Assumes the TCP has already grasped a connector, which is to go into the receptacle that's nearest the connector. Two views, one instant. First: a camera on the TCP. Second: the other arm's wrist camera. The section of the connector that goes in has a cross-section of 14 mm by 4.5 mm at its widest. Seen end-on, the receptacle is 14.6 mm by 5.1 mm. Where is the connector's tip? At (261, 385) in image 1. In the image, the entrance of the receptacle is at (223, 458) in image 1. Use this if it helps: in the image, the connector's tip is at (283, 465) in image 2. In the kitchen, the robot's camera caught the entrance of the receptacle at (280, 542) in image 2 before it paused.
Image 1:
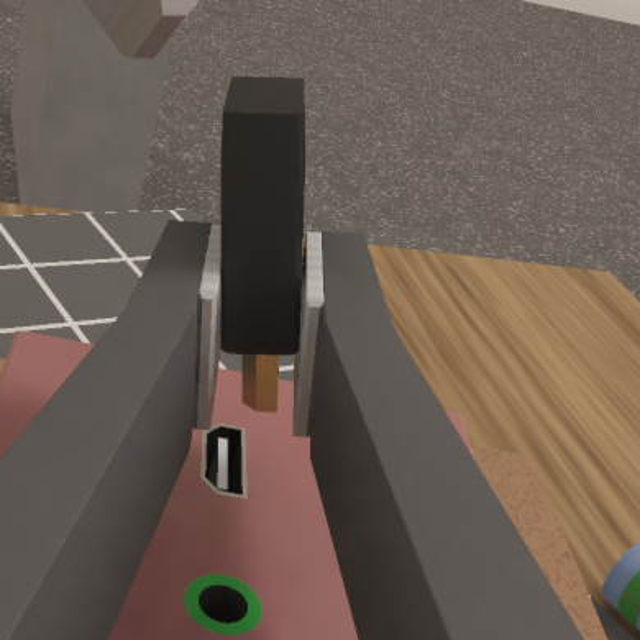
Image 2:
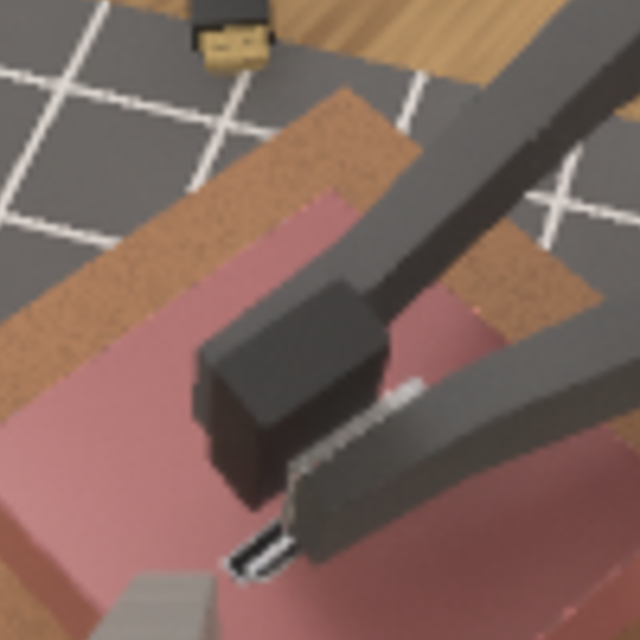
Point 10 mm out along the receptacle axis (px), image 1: (240, 400)
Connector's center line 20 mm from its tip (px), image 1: (263, 243)
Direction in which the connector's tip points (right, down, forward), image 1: [-0.02, 0.91, 0.41]
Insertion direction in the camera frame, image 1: [-0.24, 0.86, 0.45]
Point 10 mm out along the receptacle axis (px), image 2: (277, 506)
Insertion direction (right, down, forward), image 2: [-0.01, 0.51, 0.86]
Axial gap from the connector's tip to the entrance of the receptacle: 15 mm
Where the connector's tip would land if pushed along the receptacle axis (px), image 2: (288, 522)
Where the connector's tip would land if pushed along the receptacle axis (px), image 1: (235, 472)
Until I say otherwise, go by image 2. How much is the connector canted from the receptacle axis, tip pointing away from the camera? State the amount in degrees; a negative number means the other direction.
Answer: 13
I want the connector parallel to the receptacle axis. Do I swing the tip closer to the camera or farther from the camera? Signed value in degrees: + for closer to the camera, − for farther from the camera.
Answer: 13
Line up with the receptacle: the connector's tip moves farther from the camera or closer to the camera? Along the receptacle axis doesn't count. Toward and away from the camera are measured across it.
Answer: Closer
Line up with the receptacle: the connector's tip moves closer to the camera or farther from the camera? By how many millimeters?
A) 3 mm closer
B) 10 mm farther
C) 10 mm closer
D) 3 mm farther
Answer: A
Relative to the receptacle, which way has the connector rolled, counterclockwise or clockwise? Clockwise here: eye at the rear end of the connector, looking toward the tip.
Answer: Clockwise
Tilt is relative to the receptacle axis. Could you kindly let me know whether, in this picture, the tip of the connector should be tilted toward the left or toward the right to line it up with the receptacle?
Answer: The tip should be tilted toward the right.
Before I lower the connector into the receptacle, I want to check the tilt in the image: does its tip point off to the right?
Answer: No
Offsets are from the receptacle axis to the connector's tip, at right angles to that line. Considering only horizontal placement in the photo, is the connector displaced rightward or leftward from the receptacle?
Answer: It's displaced rightward.
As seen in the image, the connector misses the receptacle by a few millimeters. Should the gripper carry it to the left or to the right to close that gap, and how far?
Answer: To the left, 1 mm
